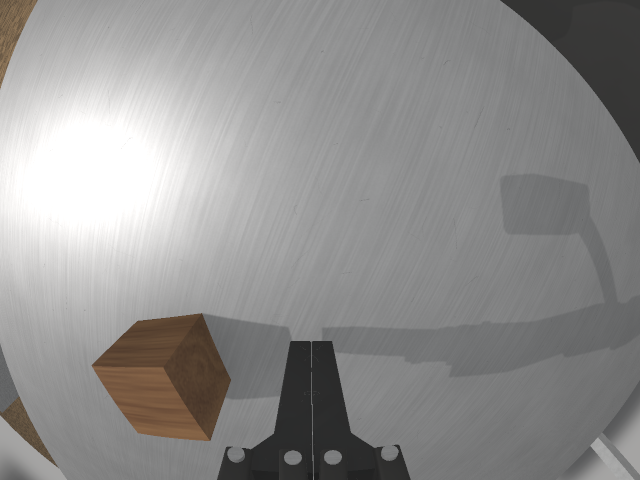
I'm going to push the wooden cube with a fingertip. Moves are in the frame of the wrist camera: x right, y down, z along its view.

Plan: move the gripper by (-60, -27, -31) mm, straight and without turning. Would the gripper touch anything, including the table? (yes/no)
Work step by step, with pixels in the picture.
Path of the gripper's tip: (311, 354) to (148, 307)
Height above the table: 15 mm to 37 mm
Nothing is in the way.
Answer: no
